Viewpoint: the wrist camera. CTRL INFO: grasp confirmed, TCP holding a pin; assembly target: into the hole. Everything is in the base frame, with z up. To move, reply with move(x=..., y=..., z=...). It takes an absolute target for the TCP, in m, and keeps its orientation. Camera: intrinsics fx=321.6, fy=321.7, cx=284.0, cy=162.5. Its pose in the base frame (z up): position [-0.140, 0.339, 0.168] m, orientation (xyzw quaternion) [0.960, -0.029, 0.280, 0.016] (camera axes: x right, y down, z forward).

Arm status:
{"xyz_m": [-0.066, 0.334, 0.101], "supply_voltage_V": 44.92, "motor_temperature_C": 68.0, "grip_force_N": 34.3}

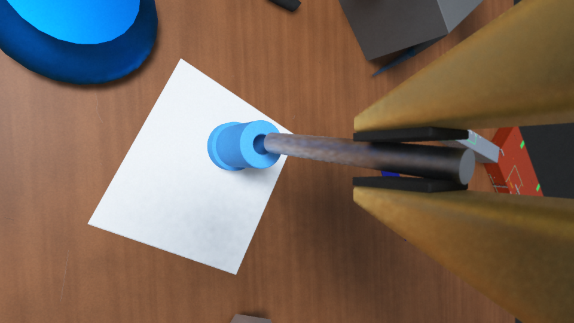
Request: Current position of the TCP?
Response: [-0.066, 0.334, 0.101]

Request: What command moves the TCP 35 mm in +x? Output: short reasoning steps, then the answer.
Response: Now at [-0.066, 0.334, 0.101]
Move by [0.035, 0.000, 0.000]
x: -0.066 + 0.035 = -0.031
y: 0.334 + 0.000 = 0.334
z: 0.101 + 0.000 = 0.101
Answer: move(x=-0.031, y=0.334, z=0.101)

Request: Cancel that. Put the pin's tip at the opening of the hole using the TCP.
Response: move(x=-0.065, y=0.334, z=0.091)
